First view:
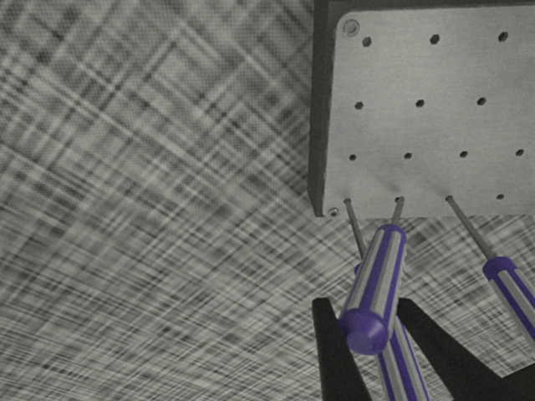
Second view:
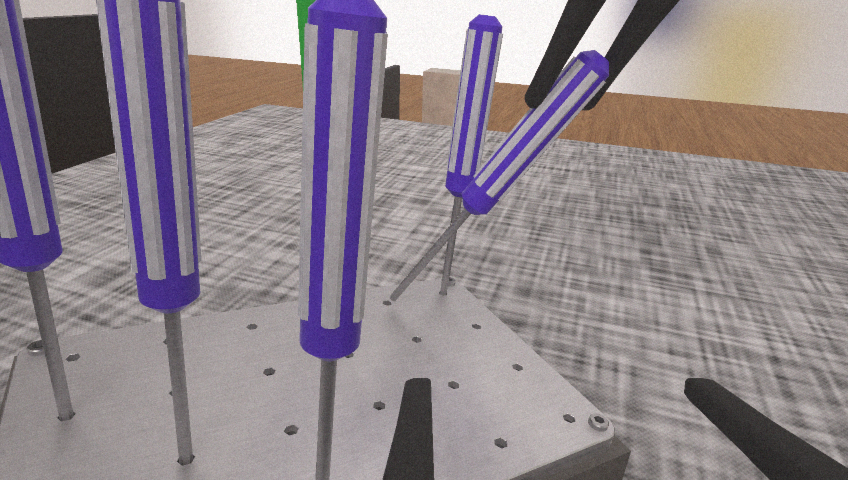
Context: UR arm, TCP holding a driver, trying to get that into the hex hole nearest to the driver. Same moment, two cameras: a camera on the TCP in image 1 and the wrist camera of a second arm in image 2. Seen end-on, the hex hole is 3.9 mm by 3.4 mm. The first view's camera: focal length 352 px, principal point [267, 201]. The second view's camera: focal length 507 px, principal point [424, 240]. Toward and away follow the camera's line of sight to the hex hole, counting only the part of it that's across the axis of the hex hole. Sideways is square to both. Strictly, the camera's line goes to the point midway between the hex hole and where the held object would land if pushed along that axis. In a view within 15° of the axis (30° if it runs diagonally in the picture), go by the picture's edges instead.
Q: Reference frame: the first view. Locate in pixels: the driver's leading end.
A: [401, 198]

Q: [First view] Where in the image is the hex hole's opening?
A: [398, 199]

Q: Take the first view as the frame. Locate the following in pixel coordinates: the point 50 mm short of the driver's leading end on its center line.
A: [390, 236]

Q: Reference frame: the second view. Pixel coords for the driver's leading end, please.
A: [392, 299]

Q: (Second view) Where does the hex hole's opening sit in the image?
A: [387, 302]

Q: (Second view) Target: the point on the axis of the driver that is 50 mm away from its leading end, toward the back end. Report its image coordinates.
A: [472, 206]

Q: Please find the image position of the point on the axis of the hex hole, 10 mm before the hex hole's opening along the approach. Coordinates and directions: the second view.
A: [389, 281]

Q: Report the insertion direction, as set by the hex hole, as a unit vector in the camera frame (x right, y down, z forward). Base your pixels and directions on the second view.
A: [-0.12, 0.90, 0.41]

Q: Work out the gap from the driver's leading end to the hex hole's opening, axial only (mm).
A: 4.0 mm

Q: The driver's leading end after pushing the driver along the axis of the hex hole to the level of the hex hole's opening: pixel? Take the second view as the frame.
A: [391, 307]

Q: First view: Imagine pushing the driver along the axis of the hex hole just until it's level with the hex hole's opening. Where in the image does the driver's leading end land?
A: [399, 194]

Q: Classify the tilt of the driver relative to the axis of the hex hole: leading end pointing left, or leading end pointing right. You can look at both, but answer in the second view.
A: left

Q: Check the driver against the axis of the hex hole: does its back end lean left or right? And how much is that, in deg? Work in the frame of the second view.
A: right, 29.4°

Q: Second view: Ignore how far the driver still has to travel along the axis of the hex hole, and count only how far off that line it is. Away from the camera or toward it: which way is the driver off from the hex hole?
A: toward

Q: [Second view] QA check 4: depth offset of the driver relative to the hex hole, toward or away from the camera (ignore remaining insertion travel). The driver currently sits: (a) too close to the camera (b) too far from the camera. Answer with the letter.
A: a

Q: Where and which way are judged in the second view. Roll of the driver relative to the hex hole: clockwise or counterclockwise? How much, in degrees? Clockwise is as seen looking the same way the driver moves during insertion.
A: Can't tell exactly from this view: probably between 8.0° clockwise and 32.0° counterclockwise. I'd look again from closer, or from another side.
